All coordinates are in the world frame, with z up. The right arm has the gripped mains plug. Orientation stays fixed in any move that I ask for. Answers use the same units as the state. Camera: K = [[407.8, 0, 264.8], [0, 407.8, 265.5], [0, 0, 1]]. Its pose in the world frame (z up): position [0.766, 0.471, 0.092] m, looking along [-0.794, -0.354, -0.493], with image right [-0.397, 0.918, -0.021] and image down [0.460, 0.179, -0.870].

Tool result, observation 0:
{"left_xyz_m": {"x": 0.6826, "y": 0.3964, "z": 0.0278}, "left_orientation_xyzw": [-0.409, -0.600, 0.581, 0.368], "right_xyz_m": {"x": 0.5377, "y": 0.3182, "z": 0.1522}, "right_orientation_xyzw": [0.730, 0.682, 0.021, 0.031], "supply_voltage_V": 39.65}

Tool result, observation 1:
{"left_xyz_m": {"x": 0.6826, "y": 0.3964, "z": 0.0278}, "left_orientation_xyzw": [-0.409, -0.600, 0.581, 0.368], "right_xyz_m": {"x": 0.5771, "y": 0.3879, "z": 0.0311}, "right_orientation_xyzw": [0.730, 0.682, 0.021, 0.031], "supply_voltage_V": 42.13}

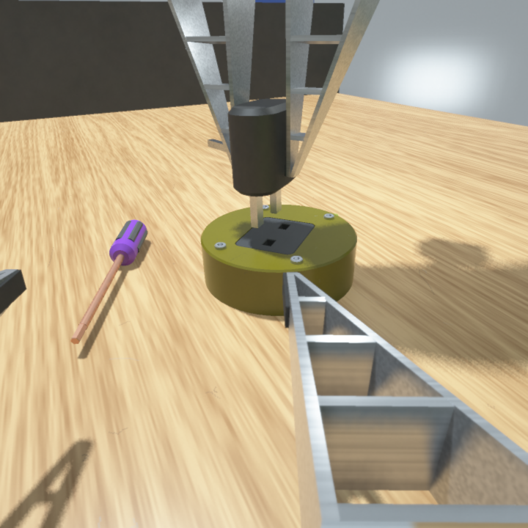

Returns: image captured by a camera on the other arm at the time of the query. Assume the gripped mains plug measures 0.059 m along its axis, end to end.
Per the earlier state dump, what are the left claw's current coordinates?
{"x": 0.6826, "y": 0.3964, "z": 0.0278}
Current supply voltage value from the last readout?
42.13 V
